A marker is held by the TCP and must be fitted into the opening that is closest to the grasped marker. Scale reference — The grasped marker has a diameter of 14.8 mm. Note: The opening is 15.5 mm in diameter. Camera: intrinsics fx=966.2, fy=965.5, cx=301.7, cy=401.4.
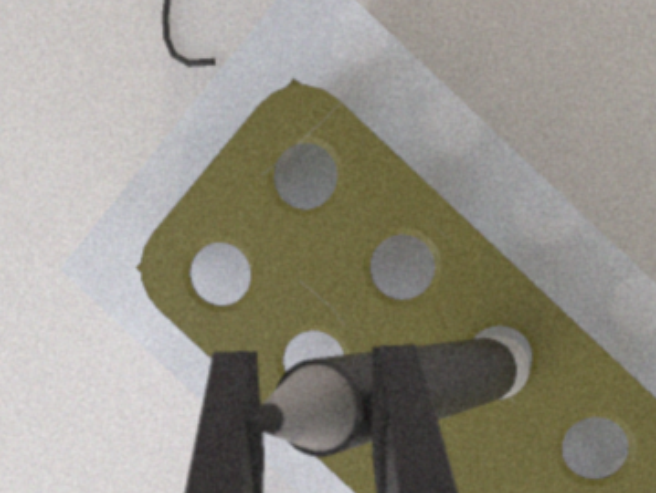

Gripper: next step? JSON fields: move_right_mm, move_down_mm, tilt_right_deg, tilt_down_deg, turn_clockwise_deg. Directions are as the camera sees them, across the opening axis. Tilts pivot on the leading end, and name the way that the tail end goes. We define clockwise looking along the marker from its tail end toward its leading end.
{"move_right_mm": 0.0, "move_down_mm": -1.5, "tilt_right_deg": 17, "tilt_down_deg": 5, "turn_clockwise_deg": 0}
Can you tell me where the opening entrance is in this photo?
(499, 358)
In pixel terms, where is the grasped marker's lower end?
(499, 367)
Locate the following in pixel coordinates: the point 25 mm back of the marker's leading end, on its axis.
(467, 374)
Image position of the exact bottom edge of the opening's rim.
(497, 390)
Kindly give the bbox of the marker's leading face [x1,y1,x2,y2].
[473, 340, 525, 393]
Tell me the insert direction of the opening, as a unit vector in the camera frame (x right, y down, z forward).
[0.17, -0.20, 0.96]
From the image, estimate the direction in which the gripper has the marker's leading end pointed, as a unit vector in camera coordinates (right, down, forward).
[0.46, -0.09, 0.88]
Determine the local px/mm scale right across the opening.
4.2
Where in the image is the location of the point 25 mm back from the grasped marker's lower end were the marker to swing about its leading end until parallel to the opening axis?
(502, 386)
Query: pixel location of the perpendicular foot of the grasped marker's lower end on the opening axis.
(499, 360)
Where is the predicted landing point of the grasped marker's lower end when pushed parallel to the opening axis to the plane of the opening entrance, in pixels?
(499, 364)
